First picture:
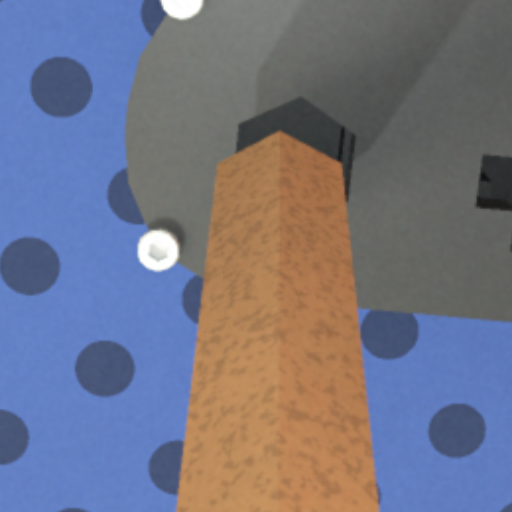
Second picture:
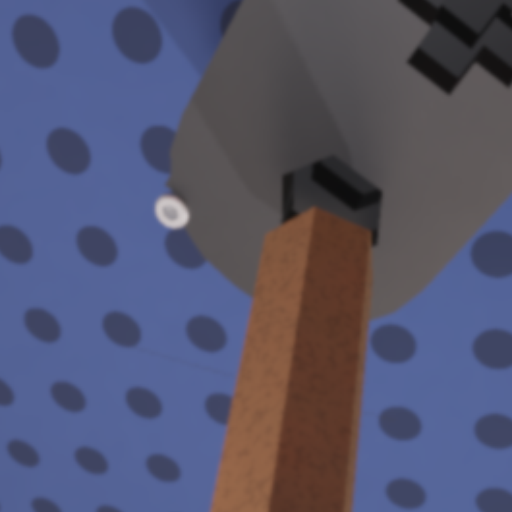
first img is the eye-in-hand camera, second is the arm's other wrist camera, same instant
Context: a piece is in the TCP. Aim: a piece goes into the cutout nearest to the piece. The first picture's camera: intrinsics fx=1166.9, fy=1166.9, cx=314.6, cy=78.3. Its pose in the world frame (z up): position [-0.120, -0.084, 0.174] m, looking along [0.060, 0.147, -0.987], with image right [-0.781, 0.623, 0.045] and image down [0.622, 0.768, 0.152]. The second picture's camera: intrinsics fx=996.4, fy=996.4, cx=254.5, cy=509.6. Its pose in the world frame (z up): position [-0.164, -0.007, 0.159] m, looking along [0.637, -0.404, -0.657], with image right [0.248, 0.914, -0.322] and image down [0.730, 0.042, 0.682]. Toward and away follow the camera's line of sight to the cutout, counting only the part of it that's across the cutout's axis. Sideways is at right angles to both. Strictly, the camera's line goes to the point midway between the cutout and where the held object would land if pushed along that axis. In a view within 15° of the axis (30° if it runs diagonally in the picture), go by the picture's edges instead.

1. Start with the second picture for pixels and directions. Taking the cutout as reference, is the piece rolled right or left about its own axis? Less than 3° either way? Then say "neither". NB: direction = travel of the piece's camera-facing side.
left
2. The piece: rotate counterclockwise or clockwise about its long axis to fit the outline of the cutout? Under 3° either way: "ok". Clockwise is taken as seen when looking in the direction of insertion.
clockwise
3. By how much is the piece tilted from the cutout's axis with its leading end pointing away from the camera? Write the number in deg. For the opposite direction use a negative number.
-1
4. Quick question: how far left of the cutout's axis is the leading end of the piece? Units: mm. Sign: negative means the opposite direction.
-1.7
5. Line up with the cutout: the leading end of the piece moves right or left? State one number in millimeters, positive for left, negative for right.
+1.7
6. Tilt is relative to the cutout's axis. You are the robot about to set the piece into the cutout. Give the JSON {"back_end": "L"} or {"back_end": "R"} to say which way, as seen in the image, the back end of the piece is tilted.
{"back_end": "R"}
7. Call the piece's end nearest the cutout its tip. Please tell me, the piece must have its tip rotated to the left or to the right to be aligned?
To the right.
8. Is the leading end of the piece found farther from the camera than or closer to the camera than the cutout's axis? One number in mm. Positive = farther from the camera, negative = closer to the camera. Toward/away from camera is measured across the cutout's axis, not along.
+1.9
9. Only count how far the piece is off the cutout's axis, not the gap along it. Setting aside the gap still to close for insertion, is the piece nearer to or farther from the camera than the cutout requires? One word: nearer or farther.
farther
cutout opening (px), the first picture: [293, 162]
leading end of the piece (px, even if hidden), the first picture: [279, 190]
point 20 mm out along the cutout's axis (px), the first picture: [298, 205]
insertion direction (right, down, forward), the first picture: [-0.05, -0.15, 0.99]
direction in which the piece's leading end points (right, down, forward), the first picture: [-0.03, -0.37, 0.93]
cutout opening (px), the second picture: [330, 210]
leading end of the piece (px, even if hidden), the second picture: [320, 252]
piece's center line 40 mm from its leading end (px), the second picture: [289, 471]
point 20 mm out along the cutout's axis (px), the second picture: [288, 285]
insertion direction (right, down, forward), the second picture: [0.32, -0.68, 0.66]
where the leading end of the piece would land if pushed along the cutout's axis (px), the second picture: [334, 226]
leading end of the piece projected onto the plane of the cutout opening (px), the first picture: [278, 176]
